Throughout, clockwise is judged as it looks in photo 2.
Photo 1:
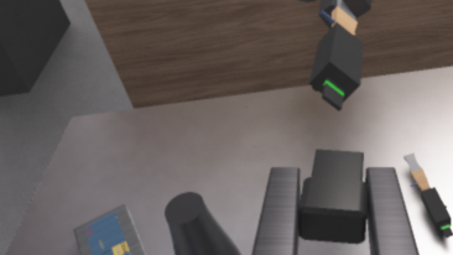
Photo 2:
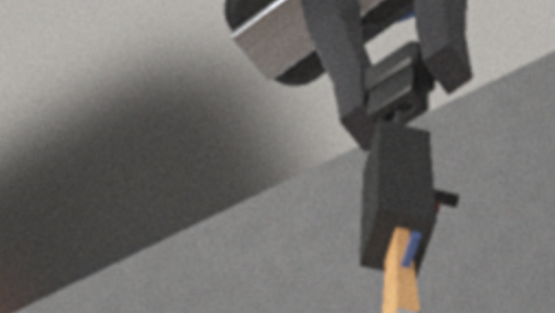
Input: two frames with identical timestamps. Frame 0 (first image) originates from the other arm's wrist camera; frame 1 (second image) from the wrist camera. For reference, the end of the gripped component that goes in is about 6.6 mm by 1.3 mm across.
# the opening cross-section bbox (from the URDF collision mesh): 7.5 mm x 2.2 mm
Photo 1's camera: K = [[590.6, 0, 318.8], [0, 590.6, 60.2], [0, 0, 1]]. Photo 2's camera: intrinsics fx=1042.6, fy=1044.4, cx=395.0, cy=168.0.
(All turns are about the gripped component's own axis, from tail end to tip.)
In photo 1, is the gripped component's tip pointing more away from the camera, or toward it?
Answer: toward

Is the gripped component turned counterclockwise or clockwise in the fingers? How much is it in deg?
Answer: 14° clockwise
